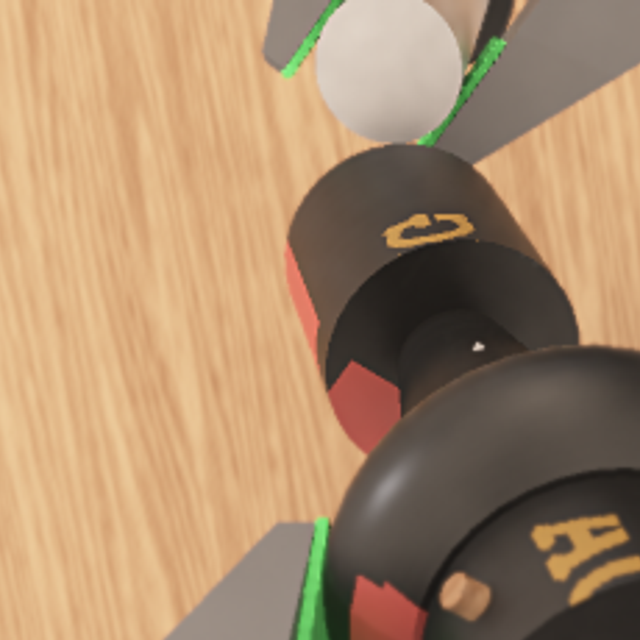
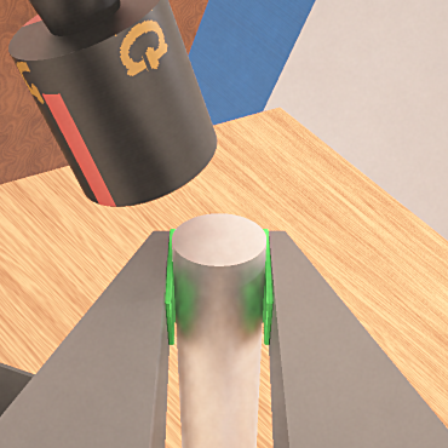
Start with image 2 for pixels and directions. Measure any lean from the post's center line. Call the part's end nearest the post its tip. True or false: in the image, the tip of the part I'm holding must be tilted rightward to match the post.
False
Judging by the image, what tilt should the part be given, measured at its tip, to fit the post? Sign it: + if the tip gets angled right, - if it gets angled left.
-18°
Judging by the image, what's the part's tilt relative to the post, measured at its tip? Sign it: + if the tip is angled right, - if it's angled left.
18°
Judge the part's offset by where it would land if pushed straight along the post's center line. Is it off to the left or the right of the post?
left
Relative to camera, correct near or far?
Near
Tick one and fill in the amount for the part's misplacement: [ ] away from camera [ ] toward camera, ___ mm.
Away from camera, 12.7 mm
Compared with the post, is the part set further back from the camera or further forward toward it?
Further back
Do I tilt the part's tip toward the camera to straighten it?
Yes.
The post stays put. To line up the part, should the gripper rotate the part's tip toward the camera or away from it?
Rotate the tip 4° toward the camera.
